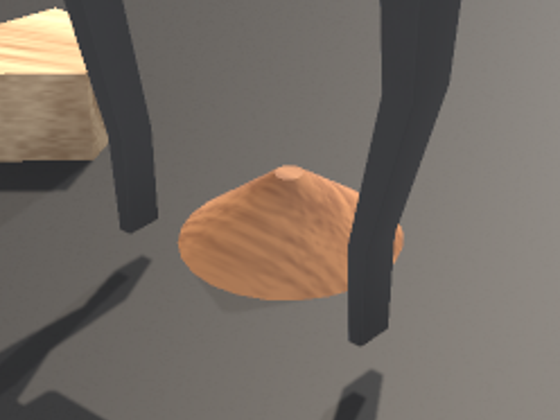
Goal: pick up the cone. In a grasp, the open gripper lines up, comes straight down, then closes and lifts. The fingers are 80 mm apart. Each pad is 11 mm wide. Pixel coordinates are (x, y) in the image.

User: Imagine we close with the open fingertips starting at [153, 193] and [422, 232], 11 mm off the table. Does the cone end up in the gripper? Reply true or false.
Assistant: false
